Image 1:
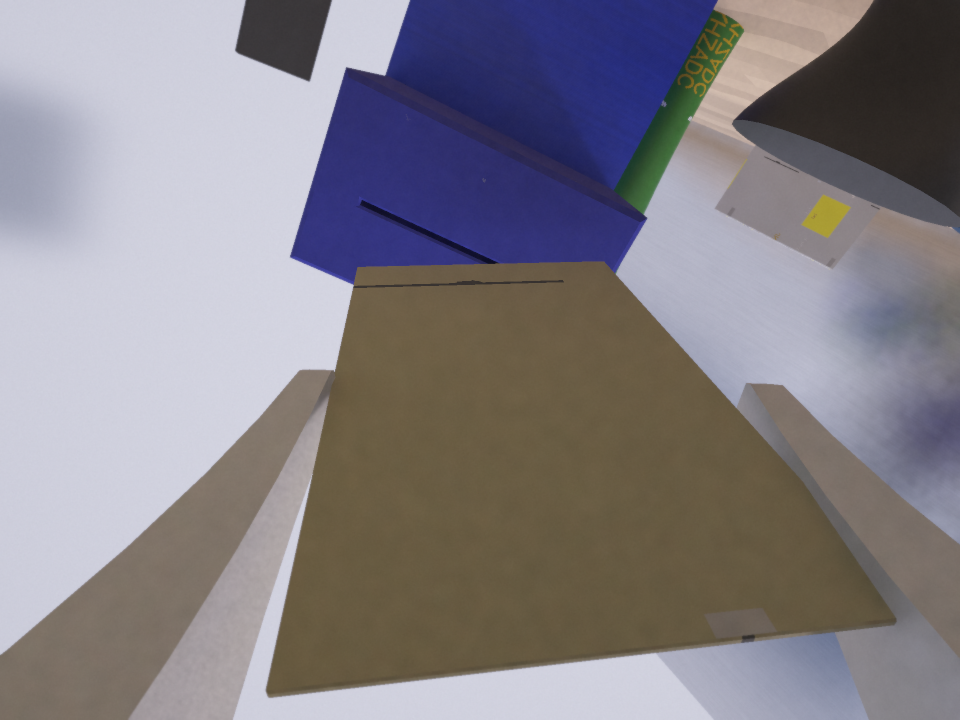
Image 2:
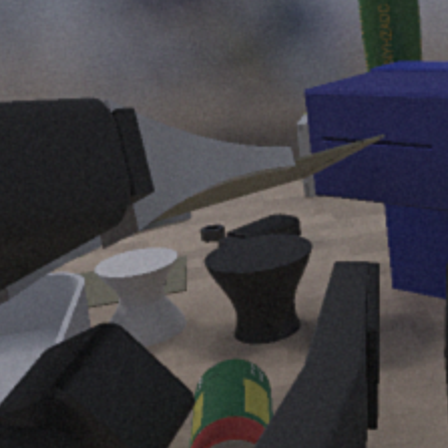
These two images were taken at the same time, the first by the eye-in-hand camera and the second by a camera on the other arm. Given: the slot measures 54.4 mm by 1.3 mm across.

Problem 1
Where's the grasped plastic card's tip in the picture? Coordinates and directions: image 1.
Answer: (483, 265)
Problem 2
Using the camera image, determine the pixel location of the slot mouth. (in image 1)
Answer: (466, 251)
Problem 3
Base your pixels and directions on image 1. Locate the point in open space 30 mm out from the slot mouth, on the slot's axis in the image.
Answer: (456, 291)
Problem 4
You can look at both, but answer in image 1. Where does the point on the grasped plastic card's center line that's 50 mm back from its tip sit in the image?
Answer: (529, 396)
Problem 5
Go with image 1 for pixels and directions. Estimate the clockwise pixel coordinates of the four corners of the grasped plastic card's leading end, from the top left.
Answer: (364, 266), (597, 261), (597, 264), (364, 270)
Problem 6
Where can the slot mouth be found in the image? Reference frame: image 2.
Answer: (373, 143)
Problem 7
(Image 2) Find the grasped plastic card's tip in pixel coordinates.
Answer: (343, 157)
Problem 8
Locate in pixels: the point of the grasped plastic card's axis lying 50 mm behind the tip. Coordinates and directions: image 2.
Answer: (233, 188)
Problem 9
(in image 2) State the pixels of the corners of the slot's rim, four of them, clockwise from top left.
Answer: (323, 137), (428, 145), (428, 148), (324, 140)
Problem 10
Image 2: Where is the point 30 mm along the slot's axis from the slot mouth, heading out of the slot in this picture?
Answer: (324, 161)
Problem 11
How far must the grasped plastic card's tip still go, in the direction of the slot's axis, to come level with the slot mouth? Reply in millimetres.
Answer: 14.1 mm
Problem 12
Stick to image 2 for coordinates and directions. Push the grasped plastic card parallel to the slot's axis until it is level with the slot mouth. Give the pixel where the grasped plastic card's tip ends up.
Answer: (366, 148)
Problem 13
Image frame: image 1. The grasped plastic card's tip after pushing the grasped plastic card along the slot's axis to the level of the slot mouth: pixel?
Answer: (485, 249)
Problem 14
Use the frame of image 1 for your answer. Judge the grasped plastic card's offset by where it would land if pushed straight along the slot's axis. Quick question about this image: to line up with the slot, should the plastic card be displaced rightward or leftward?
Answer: It should be displaced leftward.
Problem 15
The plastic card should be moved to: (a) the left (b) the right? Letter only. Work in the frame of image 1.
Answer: a
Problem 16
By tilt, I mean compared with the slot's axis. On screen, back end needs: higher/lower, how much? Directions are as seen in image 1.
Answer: Higher, 4.9°
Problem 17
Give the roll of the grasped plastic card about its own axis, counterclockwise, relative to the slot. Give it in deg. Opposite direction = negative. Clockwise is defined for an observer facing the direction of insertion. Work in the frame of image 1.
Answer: 23.6
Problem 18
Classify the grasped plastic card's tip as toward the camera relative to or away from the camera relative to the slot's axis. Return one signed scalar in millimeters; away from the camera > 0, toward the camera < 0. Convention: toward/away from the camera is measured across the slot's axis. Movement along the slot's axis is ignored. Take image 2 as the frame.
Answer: 4.7
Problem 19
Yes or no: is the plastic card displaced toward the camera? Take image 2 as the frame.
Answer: No
